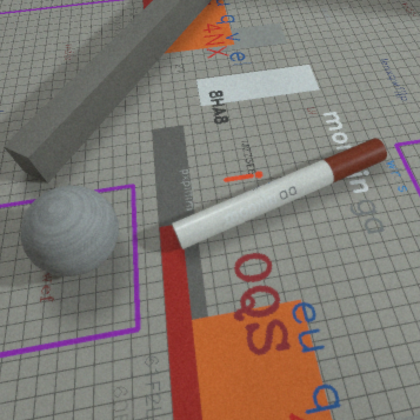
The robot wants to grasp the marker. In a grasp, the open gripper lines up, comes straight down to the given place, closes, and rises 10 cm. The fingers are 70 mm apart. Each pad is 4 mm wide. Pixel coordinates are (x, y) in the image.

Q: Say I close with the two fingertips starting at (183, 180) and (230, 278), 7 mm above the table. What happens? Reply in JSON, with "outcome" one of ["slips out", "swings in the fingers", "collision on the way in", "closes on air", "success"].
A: {"outcome": "success"}
